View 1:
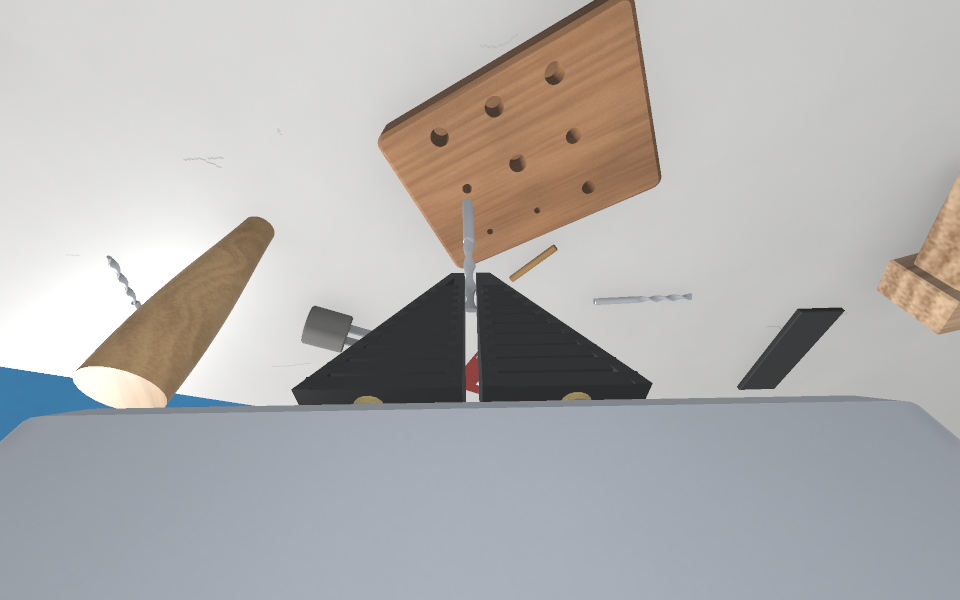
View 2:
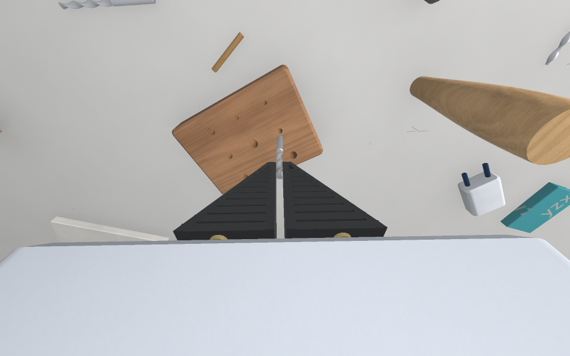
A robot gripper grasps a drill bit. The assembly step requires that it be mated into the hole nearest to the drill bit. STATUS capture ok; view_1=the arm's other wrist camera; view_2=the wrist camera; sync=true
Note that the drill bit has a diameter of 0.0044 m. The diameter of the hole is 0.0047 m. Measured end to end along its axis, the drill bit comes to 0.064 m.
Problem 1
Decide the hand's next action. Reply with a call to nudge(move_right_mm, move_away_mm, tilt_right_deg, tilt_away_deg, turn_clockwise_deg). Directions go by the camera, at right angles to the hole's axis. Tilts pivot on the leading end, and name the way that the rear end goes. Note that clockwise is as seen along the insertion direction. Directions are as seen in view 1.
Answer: nudge(0.0, 0.0, 0, -5, 0)
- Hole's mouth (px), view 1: (467, 188)
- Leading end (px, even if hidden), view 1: (467, 203)
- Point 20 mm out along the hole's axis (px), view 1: (467, 208)
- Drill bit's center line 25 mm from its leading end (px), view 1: (468, 236)
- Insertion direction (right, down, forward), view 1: [-0.02, -0.66, 0.75]
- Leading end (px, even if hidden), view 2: (279, 137)
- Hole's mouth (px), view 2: (279, 130)
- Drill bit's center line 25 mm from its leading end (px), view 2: (279, 149)
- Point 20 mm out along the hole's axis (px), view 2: (279, 140)
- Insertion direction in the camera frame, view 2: [-0.01, -0.56, 0.83]
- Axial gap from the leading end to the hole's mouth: 15.0 mm
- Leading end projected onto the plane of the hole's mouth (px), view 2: (279, 130)
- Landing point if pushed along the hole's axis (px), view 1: (467, 188)
